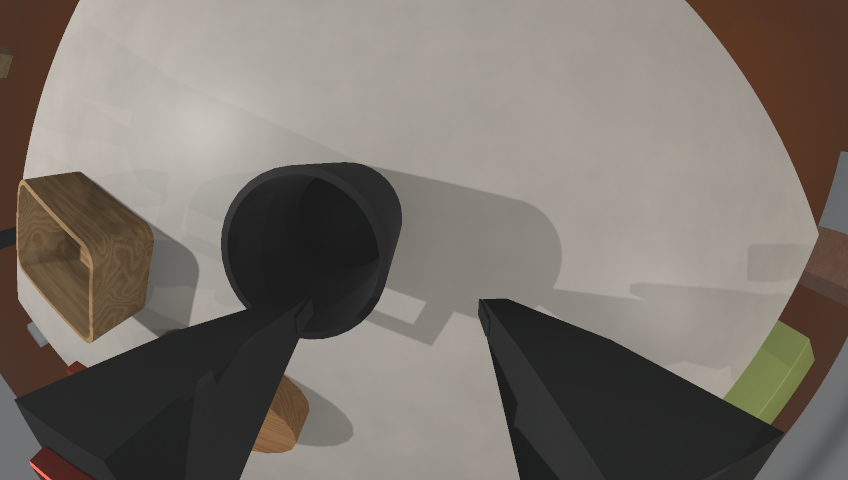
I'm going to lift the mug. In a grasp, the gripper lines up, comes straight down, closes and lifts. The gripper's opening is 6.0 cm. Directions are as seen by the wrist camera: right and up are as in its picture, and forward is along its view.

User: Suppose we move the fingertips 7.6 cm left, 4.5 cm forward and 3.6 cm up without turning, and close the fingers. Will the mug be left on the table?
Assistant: No

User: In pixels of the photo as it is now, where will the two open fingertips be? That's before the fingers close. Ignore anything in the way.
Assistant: [213, 218] and [310, 215]

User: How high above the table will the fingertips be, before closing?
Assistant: 5.9 cm

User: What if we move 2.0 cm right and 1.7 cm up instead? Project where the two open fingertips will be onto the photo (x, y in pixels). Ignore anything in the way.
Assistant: [366, 260] and [533, 259]

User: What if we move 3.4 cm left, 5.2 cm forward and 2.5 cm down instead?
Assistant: [286, 330] and [395, 335]
